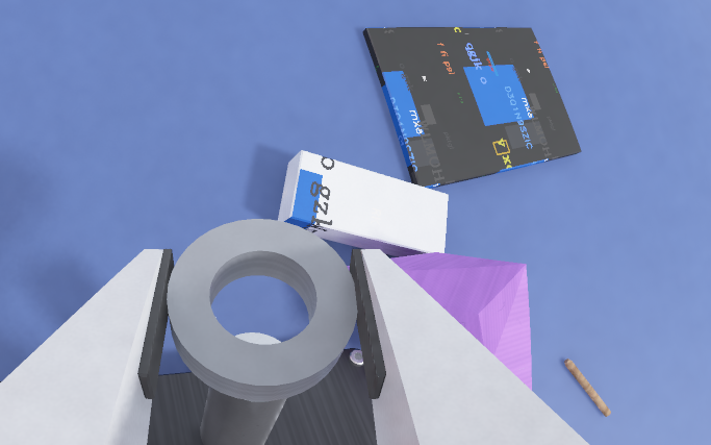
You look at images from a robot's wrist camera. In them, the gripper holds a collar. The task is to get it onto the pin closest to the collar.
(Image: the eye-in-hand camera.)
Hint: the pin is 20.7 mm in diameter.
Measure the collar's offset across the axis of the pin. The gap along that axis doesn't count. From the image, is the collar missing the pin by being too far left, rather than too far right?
Yes
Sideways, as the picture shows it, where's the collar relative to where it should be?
Too far left
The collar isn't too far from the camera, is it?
No, it isn't.
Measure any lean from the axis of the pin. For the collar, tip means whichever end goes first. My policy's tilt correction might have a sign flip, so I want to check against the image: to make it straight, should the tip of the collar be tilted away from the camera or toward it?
The tip should be tilted toward the camera.
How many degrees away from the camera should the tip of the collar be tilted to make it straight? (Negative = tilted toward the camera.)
-11°
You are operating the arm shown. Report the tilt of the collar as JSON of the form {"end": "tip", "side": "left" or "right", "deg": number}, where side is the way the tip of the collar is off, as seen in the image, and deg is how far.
{"end": "tip", "side": "right", "deg": 3}
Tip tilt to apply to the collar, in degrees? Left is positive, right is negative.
+3°
